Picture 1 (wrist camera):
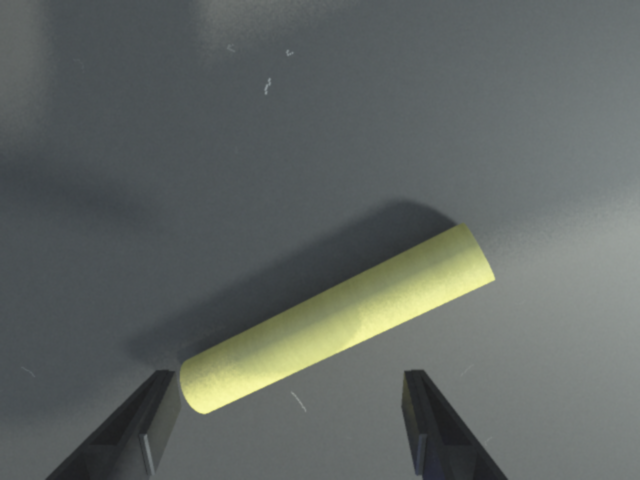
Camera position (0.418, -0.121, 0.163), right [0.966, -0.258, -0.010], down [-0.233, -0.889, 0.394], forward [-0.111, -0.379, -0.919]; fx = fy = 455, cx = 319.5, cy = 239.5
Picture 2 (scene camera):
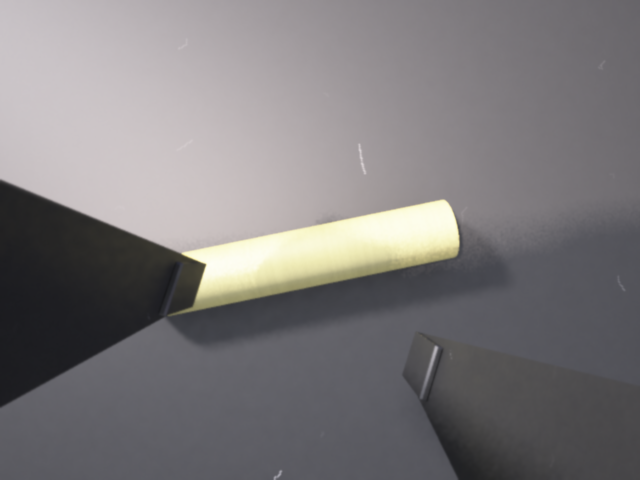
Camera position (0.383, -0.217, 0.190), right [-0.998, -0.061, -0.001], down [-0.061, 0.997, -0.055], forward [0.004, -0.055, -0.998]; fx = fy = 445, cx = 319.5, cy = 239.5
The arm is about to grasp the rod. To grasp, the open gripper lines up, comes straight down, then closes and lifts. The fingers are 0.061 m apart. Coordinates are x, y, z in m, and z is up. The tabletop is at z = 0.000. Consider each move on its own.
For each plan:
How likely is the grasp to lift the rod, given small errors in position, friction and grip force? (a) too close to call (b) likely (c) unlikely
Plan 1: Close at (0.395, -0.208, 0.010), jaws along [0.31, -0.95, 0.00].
b
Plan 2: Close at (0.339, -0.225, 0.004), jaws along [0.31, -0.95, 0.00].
b
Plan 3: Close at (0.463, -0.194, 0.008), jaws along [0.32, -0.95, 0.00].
c
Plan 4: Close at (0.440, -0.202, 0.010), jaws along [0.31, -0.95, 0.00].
b
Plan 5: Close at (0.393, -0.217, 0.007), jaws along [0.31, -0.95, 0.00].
b
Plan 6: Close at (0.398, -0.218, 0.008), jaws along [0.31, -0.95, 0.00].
b
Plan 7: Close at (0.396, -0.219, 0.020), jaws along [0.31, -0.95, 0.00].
c
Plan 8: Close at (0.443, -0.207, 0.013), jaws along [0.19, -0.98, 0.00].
a
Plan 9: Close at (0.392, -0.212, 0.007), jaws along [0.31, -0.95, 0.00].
b
